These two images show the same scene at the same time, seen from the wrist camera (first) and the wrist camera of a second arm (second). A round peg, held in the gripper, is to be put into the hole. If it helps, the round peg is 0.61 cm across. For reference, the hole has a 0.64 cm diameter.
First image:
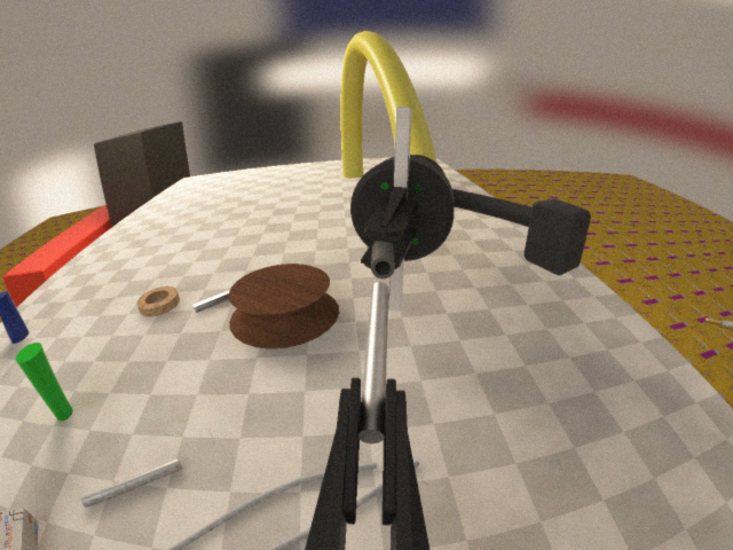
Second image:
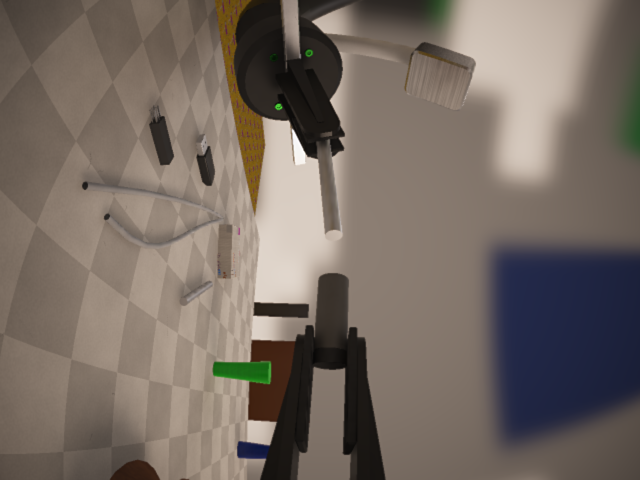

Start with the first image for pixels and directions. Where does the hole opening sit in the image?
(382, 268)
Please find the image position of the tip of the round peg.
(380, 289)
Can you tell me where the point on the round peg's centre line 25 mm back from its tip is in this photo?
(377, 333)
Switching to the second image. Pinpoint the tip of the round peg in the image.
(333, 235)
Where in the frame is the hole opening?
(333, 280)
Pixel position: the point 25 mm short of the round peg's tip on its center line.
(328, 185)
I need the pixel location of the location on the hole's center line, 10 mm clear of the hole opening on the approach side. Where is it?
(334, 253)
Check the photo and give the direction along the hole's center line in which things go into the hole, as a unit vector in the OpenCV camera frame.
[-0.05, 0.82, -0.57]
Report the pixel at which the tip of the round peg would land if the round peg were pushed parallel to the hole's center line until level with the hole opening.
(331, 281)
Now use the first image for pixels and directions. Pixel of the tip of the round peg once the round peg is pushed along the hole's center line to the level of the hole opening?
(380, 269)
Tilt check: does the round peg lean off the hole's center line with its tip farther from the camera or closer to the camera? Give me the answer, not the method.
Closer
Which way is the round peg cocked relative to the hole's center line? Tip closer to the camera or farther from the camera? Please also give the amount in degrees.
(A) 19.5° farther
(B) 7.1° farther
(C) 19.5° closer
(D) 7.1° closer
D
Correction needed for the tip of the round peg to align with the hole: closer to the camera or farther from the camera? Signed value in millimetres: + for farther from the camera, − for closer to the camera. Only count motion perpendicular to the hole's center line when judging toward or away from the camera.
-0.6
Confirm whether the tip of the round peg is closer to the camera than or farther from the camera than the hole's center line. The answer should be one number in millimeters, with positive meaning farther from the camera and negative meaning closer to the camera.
0.6
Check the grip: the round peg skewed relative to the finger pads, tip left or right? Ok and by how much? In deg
1.5° right
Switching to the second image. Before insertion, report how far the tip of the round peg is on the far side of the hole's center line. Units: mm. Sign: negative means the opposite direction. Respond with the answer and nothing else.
0.9
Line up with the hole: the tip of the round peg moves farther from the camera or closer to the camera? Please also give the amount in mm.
0.9 mm closer
